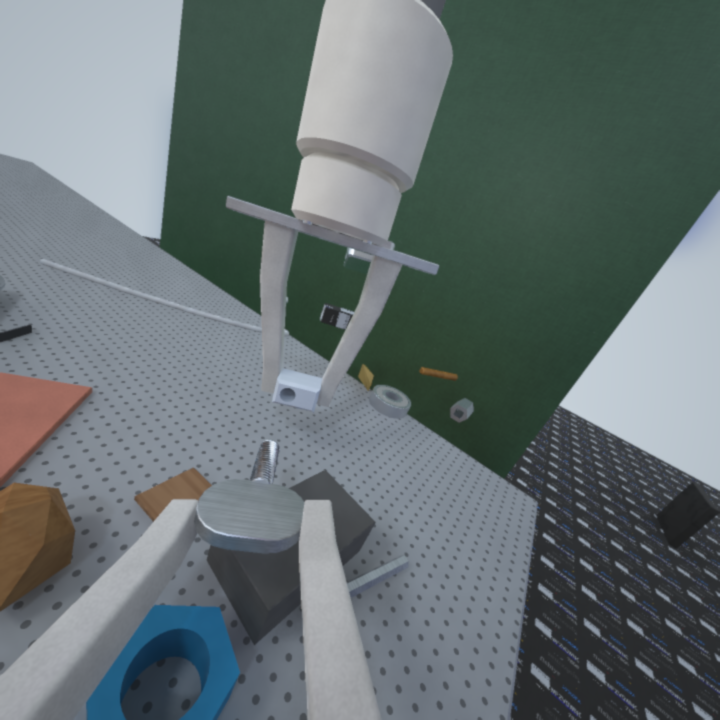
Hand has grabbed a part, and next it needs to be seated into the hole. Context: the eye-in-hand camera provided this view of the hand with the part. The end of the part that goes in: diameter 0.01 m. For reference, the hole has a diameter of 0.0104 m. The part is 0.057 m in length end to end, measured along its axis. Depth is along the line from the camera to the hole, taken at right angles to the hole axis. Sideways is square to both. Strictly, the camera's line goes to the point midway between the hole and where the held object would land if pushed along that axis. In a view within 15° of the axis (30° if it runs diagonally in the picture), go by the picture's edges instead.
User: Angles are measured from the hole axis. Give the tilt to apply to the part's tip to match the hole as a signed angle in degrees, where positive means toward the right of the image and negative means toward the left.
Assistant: +3.7°
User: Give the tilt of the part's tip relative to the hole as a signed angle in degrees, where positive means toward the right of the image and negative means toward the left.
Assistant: -3.7°
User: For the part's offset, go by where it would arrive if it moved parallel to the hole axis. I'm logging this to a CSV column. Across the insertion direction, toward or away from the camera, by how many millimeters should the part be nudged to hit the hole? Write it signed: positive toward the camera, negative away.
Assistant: 4
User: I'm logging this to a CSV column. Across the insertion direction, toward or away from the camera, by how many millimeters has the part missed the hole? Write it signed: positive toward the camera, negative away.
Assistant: -4
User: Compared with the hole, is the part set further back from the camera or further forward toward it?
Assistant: Further back
